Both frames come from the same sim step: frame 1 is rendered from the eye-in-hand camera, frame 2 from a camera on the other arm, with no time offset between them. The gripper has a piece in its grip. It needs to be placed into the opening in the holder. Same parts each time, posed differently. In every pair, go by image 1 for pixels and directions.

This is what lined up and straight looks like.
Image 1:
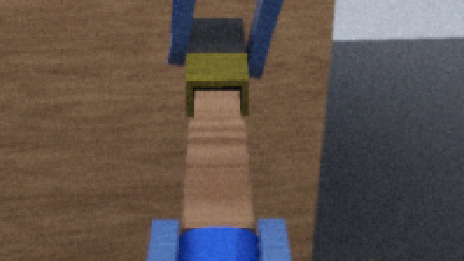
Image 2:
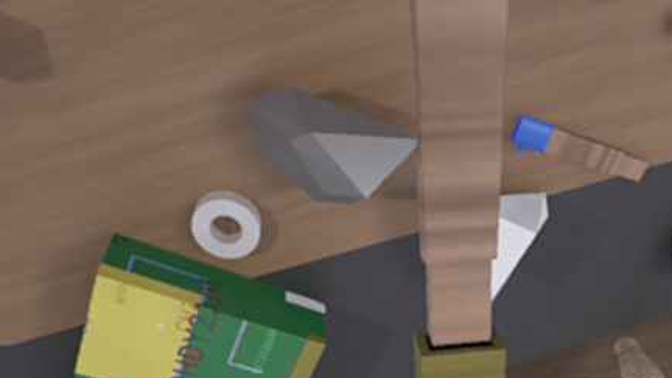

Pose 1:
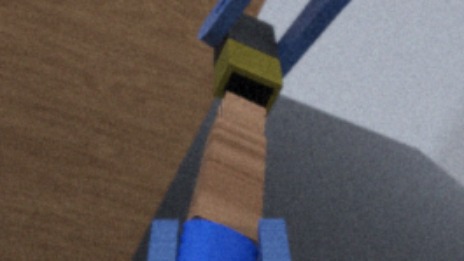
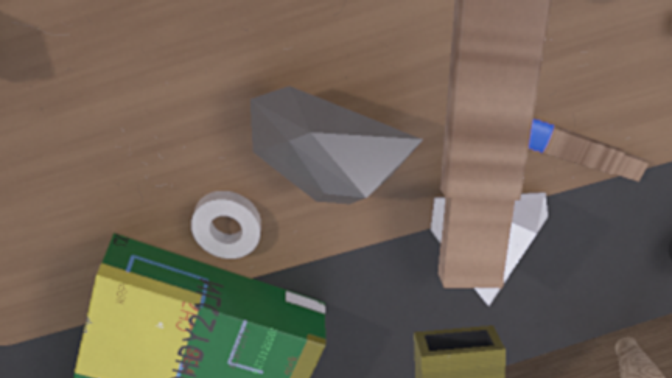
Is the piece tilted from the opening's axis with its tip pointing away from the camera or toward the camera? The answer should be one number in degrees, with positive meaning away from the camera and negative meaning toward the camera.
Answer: 3

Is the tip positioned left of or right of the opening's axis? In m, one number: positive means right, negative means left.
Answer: -0.002

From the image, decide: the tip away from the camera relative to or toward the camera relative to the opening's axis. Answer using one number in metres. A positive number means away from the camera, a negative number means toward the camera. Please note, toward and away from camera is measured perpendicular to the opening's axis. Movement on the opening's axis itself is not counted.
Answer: -0.001

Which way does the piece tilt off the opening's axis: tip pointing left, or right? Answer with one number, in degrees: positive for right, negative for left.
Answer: 5
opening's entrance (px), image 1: x=248, y=90
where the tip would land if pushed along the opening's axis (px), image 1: x=240, y=88
